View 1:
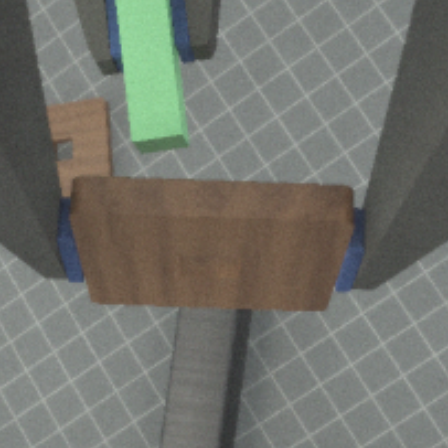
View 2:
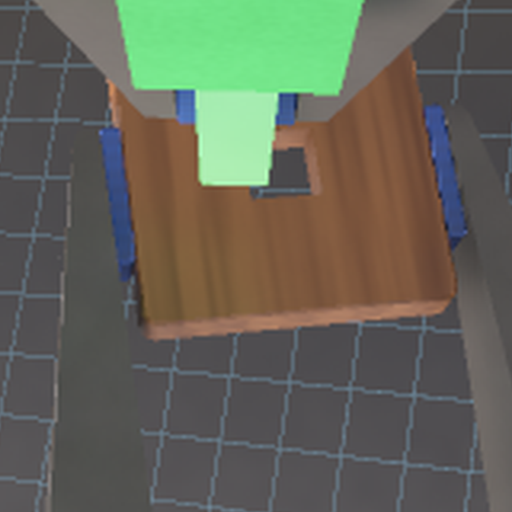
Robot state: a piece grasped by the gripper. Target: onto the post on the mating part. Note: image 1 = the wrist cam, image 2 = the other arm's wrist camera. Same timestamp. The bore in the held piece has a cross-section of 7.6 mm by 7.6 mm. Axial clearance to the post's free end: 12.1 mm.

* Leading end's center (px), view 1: x=211, y=232
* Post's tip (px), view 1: x=161, y=144
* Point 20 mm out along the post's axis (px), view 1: x=179, y=296
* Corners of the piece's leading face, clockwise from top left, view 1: x=70, y=173, x=356, y=183, x=326, y=280, x=93, y=272
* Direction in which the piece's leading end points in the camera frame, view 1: [0.03, -0.95, 0.31]
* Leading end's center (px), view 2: x=281, y=163
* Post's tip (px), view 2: x=235, y=153
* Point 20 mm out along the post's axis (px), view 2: x=233, y=193
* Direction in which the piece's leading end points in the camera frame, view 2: [0.14, -0.39, -0.91]
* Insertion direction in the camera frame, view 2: [0.02, -0.20, -0.98]
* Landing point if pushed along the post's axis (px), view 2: x=285, y=137
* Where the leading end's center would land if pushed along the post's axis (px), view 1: x=200, y=142
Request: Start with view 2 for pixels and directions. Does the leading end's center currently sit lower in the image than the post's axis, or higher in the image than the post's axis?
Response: Higher
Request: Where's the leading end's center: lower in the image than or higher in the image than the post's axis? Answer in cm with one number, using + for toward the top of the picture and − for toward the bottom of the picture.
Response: 0.2
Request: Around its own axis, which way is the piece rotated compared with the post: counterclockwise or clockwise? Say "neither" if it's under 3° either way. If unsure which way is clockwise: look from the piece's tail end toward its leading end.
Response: Clockwise
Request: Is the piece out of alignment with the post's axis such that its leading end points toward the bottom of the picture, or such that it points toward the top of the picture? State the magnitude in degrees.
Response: 12° up
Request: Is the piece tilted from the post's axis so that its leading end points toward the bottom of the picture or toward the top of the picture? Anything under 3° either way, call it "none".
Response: Up
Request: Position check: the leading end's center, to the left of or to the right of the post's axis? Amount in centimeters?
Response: 0.5 cm right
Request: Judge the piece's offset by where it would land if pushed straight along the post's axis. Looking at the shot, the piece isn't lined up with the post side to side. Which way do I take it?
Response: Left
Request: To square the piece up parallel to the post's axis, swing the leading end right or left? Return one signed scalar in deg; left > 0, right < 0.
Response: 7
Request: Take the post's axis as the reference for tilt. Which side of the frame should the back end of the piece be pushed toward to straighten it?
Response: Right
